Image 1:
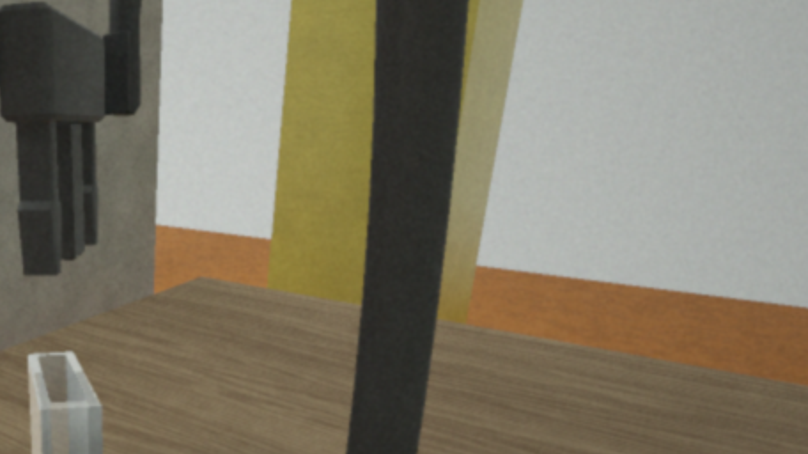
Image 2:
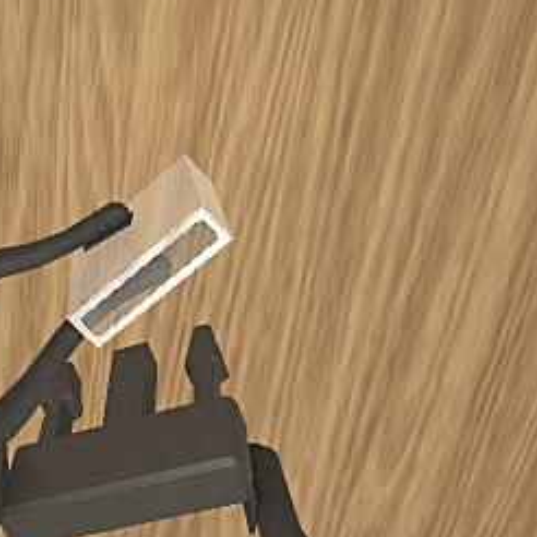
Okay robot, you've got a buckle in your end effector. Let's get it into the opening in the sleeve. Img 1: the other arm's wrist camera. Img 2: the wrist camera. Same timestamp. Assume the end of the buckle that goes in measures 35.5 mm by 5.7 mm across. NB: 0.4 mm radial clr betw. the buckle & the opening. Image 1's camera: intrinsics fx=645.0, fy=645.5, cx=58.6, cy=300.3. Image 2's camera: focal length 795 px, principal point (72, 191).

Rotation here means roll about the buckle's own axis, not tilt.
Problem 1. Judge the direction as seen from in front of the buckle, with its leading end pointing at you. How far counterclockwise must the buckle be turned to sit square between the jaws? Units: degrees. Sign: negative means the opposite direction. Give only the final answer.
20

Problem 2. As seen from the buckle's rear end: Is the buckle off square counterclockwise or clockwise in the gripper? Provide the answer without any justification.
counterclockwise
